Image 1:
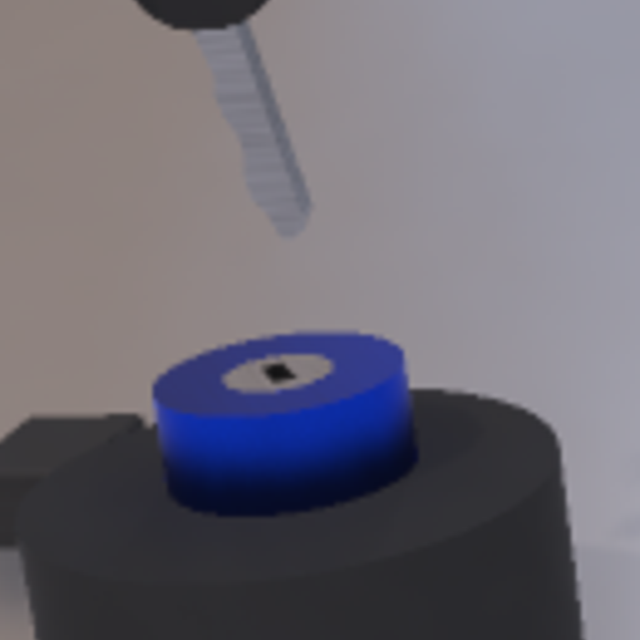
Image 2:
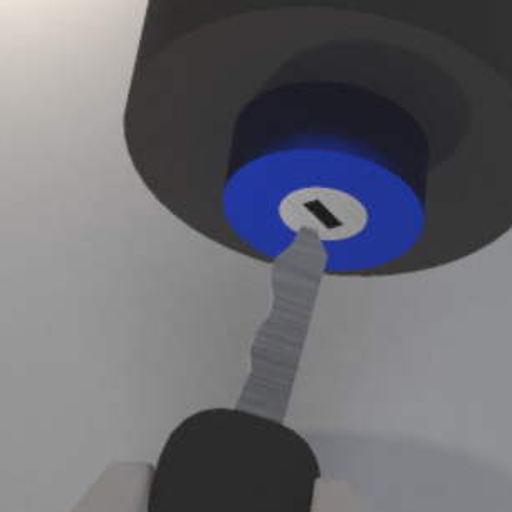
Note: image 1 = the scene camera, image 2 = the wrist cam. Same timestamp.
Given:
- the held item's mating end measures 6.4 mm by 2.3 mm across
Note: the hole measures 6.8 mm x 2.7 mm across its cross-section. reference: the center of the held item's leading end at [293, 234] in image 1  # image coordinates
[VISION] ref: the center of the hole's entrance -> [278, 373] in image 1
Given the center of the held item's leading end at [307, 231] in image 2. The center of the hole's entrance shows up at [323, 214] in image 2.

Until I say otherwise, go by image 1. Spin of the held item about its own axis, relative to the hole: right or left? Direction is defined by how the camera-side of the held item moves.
Right
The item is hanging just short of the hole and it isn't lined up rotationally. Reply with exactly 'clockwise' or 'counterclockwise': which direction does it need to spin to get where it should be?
clockwise
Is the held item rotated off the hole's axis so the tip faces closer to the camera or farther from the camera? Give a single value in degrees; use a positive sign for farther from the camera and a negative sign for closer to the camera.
4
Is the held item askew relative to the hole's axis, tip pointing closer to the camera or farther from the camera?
Farther
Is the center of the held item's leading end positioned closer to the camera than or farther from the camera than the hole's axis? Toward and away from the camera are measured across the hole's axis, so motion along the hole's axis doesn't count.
Farther
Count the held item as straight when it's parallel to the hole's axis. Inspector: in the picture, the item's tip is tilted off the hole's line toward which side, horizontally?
Right
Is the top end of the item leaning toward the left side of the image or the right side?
Left side
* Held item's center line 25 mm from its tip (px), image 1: [221, 33]
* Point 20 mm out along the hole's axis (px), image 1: [251, 201]
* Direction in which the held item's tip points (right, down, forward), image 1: [0.27, 0.86, 0.44]
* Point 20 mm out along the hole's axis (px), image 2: [308, 336]
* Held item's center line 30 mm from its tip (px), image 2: [247, 448]
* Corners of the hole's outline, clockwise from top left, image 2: [301, 203], [317, 198], [344, 224], [328, 229]
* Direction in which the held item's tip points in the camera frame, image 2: [0.22, -0.92, 0.33]
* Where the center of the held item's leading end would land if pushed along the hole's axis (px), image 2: [316, 155]
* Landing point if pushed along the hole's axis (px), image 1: [308, 335]
